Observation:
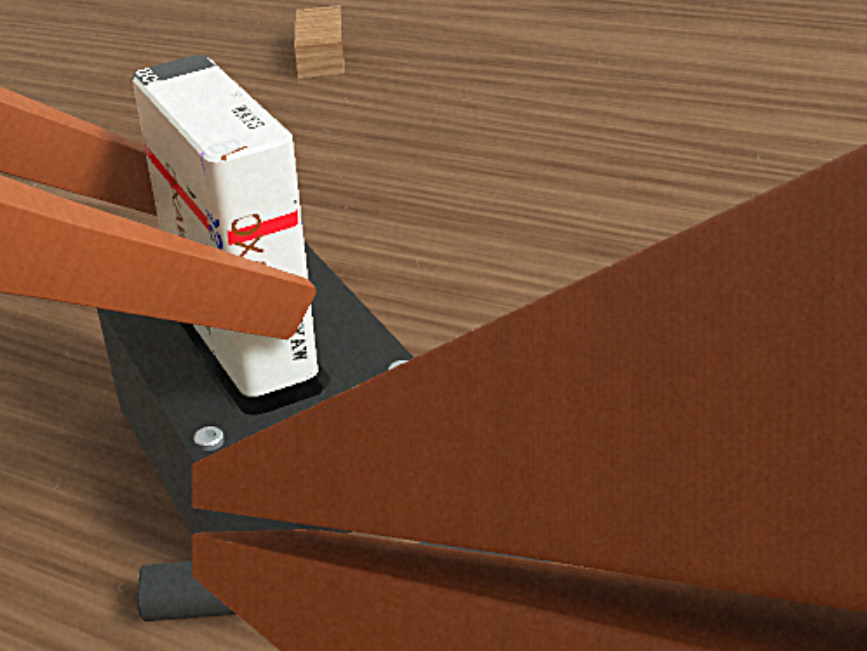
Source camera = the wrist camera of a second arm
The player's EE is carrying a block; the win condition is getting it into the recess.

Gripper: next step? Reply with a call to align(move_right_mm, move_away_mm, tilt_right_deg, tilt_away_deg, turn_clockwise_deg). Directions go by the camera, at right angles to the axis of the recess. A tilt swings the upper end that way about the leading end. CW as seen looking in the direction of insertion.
align(0.0, 0.1, 0, 0, 0)
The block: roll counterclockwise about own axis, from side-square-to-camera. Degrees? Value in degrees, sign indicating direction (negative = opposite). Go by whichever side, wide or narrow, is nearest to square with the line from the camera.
17
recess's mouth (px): [242, 340]
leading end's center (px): [241, 332]
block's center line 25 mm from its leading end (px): [228, 245]
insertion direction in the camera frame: [0.12, 0.77, 0.62]
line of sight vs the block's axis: 57°
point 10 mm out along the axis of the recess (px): [237, 307]
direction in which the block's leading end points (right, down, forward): [0.12, 0.77, 0.62]
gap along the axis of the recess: 2.5 mm
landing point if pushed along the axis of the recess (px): [242, 341]
